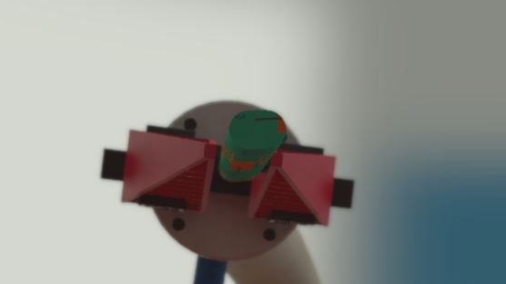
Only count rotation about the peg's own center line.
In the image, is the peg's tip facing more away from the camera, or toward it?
Toward

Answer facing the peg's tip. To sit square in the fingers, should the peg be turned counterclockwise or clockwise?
Clockwise

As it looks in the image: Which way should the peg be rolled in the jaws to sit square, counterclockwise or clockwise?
Clockwise

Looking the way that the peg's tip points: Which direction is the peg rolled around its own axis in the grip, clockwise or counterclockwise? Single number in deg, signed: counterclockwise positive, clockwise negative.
-10.8
